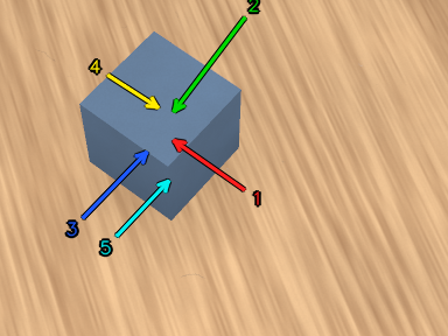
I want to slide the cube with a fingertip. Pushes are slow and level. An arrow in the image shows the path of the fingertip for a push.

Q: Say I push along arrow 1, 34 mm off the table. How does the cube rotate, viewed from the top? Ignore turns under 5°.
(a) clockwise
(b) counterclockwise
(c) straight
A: a
